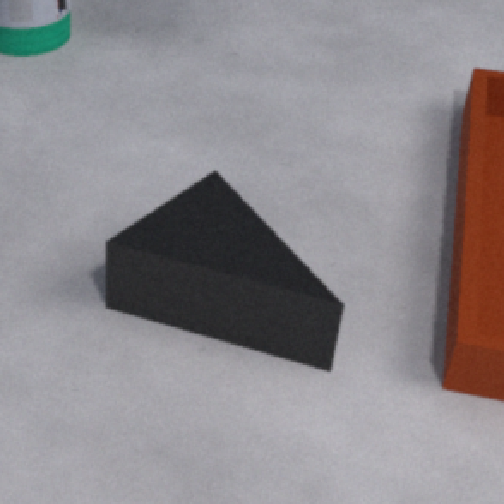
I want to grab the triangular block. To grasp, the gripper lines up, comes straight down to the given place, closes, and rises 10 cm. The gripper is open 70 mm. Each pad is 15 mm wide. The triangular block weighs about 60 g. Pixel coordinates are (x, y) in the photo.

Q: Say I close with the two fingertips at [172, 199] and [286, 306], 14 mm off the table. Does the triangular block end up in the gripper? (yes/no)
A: no
